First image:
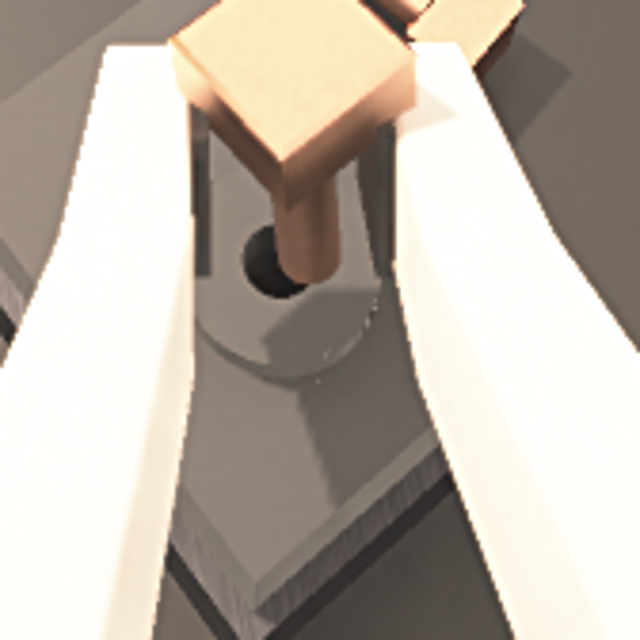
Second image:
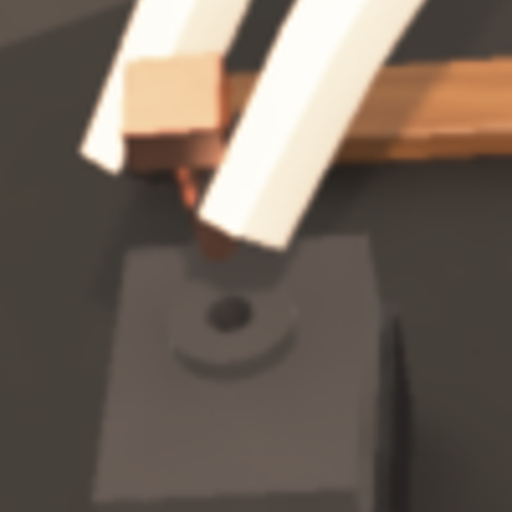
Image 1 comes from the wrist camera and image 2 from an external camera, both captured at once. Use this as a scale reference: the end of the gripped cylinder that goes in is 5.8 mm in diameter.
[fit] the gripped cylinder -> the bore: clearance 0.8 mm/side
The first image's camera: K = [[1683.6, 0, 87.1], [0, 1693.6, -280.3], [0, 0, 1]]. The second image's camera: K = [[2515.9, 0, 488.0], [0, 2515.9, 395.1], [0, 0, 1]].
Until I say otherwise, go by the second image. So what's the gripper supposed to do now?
Tilt the gripped cylinder's tail end 3.1 deg right and 8.1 deg to the far side, pivoting on its tip. Move the gripped cylinder 1 mm left and 4 mm to the near side. Then slide it straight in.
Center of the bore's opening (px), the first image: (279, 260)
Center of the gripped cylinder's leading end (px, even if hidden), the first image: (309, 256)
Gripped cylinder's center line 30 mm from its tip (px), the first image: (294, 85)
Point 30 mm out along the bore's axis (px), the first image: (290, 146)
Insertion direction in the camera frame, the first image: [0.06, 0.57, 0.82]
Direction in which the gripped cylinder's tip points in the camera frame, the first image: [0.14, 0.67, 0.73]
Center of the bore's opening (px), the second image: (230, 314)
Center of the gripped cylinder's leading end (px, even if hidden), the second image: (220, 247)
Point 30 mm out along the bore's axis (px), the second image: (196, 168)
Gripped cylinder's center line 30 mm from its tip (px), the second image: (178, 119)
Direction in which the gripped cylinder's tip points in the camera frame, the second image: [0.10, 0.54, 0.84]
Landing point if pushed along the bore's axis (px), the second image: (231, 296)
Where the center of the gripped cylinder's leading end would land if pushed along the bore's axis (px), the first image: (304, 290)

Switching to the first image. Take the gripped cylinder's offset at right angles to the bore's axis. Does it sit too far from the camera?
No.

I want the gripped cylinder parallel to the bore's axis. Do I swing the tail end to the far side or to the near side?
Near side

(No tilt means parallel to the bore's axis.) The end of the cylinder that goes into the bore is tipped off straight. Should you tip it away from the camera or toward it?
away
